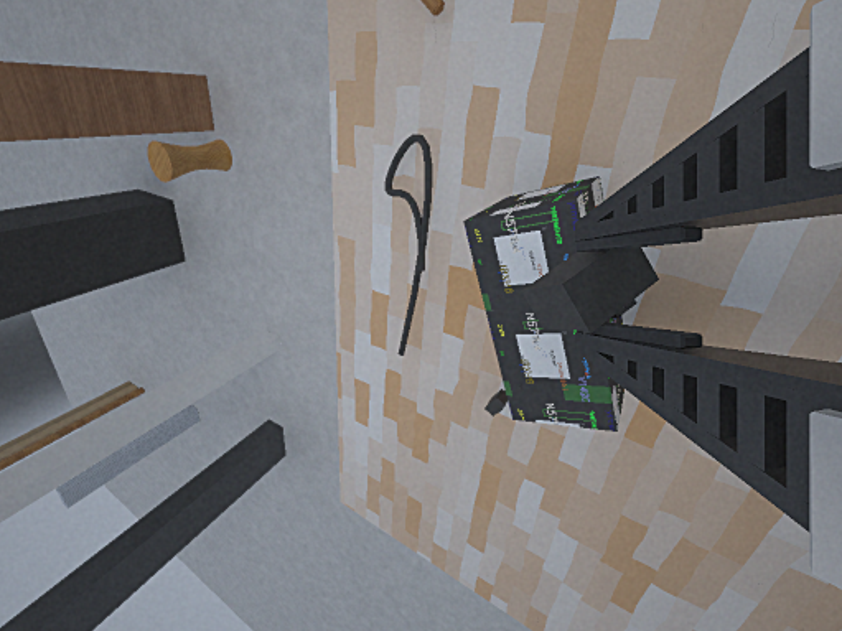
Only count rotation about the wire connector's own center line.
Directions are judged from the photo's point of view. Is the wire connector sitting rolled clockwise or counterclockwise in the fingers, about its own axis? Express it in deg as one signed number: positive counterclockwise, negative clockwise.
30

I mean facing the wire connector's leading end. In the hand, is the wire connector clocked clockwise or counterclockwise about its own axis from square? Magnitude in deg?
30 degrees clockwise

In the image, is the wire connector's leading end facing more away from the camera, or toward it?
away

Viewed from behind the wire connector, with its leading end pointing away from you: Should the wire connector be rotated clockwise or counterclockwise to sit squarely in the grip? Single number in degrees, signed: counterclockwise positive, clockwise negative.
-30
